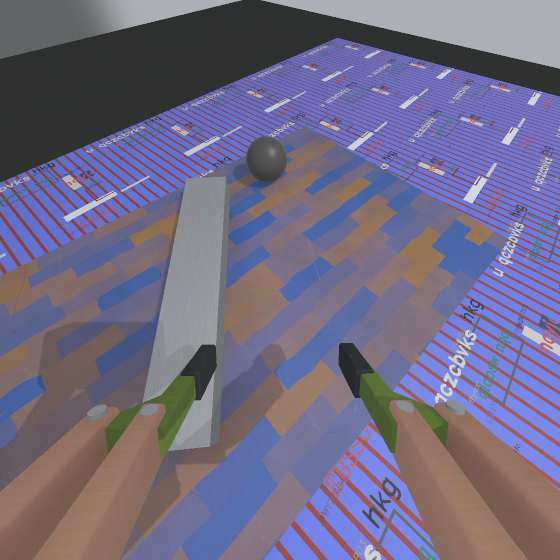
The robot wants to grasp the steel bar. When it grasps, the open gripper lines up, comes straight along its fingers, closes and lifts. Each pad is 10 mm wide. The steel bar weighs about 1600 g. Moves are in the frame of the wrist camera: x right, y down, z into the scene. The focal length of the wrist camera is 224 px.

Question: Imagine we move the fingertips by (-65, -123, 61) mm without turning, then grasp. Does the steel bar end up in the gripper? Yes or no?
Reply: No

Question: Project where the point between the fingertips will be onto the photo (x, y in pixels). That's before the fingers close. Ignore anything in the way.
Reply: (194, 170)
